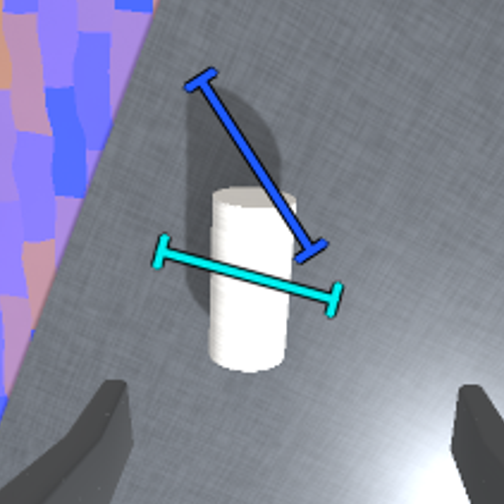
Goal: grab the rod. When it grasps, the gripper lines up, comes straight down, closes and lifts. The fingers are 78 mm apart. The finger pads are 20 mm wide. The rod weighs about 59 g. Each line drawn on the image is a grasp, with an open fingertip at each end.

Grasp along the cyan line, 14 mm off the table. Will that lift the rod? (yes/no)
yes
